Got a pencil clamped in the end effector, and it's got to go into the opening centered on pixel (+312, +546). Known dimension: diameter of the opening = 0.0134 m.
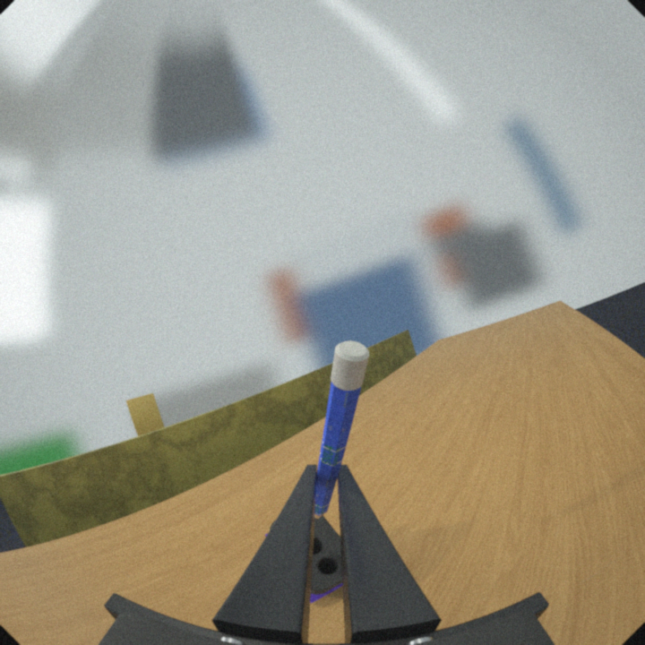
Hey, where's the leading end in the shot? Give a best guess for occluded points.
(316, 518)
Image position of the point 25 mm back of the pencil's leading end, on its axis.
(320, 503)
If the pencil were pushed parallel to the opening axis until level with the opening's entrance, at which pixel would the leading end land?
(315, 533)
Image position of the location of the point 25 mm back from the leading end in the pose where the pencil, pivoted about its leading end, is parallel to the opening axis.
(317, 503)
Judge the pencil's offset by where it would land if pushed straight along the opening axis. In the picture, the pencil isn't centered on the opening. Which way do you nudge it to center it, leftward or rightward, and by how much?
Leftward, 1.4 mm
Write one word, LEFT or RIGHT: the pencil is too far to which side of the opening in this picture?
RIGHT
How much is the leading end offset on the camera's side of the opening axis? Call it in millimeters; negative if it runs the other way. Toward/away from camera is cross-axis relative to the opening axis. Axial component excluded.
-10.5
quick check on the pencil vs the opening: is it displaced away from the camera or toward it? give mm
away from the camera, 10.5 mm
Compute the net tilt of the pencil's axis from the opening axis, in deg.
3.3°
